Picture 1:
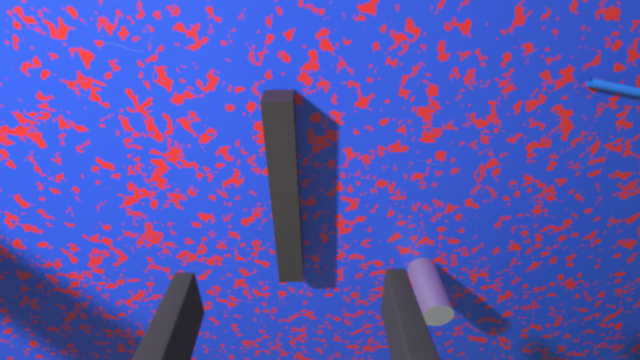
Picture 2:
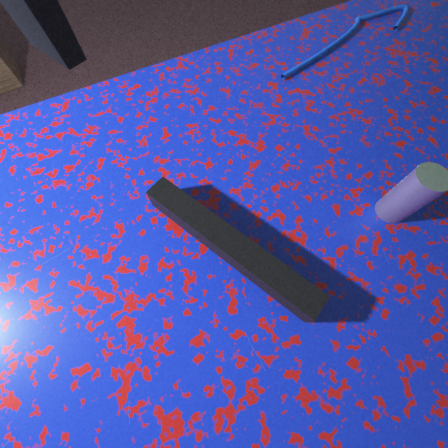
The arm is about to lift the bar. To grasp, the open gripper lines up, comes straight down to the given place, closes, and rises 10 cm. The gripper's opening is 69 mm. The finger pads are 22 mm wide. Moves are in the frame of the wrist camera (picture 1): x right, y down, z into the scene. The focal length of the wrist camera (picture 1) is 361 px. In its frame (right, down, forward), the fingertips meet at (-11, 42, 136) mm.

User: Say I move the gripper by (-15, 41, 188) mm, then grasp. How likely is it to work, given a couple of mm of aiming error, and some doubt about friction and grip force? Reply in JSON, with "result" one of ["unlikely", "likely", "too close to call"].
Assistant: {"result": "likely"}

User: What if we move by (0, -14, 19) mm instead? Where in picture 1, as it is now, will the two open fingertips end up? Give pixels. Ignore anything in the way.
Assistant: (214, 247) and (375, 244)

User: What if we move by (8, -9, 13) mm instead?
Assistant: (230, 261) and (398, 258)

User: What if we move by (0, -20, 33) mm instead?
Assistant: (223, 228) and (370, 225)
